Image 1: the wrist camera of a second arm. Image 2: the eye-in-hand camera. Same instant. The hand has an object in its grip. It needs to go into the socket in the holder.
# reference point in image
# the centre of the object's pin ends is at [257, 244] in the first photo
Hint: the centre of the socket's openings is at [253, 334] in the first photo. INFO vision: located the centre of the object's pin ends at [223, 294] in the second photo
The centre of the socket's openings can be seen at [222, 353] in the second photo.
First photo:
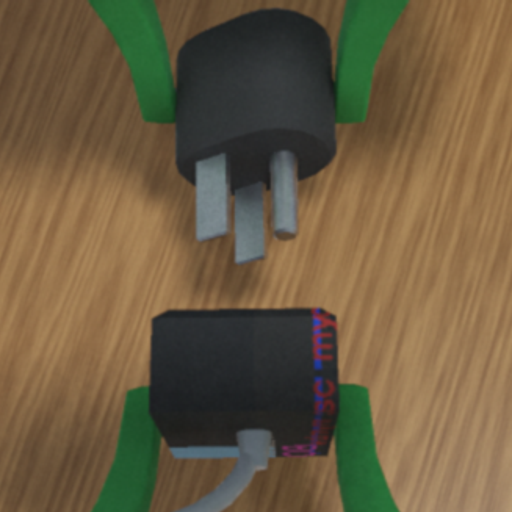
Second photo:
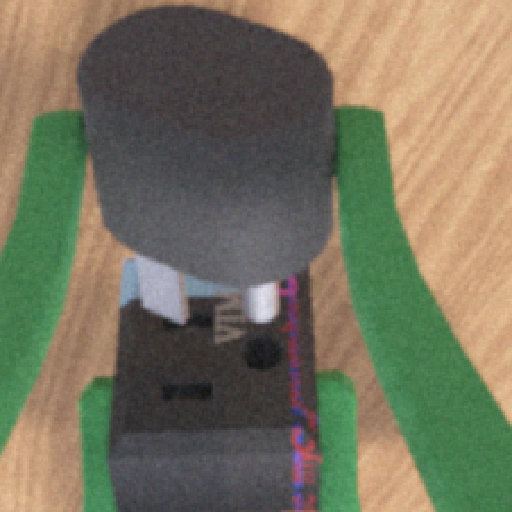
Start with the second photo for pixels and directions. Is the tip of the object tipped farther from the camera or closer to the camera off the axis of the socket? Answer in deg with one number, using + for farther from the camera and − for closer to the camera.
0
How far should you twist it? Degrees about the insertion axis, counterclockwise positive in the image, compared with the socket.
+30
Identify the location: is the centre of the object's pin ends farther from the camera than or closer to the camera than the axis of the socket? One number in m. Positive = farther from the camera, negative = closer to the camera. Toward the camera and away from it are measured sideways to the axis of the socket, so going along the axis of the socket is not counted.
-0.0027
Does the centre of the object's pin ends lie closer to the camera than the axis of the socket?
Yes
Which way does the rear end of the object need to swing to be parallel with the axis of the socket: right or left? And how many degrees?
Right, 1 degree
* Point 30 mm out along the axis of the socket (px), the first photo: [253, 183]
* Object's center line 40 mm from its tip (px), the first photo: [253, 52]
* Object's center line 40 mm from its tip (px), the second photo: [203, 70]
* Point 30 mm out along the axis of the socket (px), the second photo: [212, 210]
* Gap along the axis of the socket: 0.0163 m
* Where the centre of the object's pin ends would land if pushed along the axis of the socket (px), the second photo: [227, 367]
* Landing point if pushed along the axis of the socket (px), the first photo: [257, 329]
